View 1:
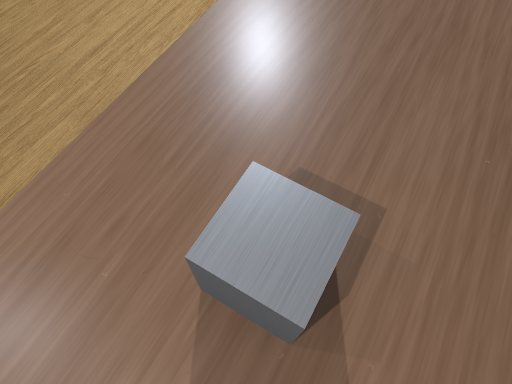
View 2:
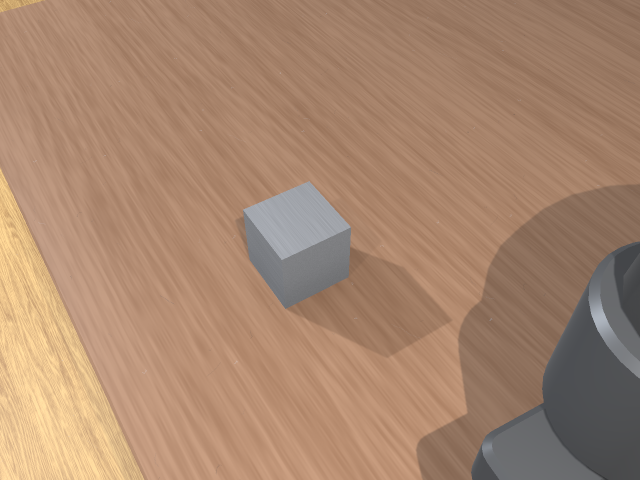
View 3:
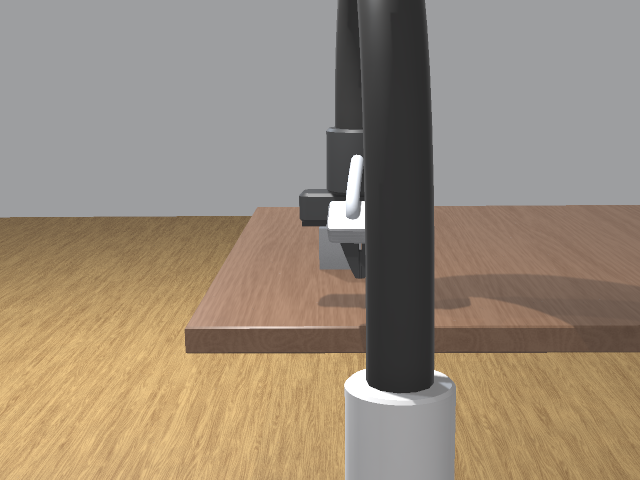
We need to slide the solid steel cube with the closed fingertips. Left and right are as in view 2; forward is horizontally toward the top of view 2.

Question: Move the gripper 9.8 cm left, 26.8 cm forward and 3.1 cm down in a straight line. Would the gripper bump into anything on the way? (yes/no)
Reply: no
